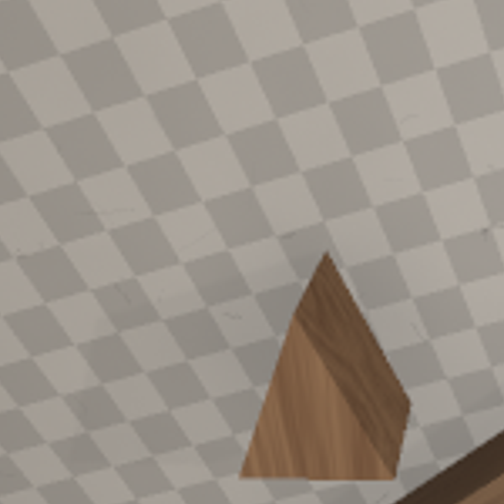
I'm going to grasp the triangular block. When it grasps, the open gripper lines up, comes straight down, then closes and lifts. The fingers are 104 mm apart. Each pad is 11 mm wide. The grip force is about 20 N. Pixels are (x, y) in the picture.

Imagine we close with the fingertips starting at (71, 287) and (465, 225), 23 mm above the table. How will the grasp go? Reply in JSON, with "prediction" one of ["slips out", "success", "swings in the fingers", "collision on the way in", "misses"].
{"prediction": "misses"}
